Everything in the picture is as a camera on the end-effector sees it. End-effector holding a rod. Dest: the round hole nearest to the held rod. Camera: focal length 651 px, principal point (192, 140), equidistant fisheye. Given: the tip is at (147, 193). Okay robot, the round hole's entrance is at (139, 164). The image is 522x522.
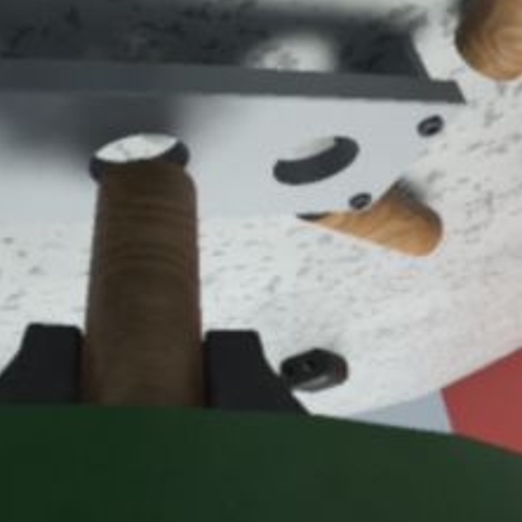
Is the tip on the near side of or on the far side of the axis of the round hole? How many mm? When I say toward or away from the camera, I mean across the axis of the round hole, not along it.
3.2 mm to the far side
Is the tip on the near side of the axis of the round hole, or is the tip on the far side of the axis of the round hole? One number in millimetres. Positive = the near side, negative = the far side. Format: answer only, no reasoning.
-3.2
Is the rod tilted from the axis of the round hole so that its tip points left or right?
right
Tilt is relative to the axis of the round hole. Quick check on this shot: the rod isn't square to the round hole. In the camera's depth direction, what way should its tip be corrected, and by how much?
Toward the camera, 15°
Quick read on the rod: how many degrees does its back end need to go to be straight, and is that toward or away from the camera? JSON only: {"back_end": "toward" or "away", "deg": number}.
{"back_end": "away", "deg": 15}
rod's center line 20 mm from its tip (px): (143, 301)
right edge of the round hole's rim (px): (189, 155)
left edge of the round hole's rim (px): (89, 173)
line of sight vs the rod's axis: 47 degrees
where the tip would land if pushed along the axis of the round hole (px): (143, 174)
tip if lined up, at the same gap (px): (143, 184)
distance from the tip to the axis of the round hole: 3.2 mm
